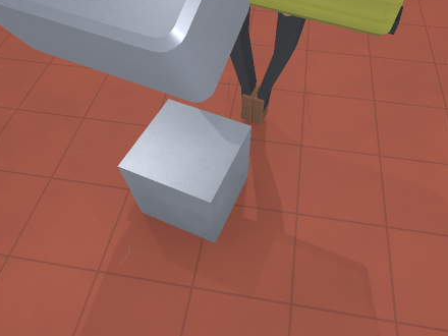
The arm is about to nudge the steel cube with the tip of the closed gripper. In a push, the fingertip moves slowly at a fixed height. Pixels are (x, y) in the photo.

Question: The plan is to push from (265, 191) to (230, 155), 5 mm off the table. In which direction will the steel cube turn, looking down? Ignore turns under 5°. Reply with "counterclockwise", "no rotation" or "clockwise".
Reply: counterclockwise
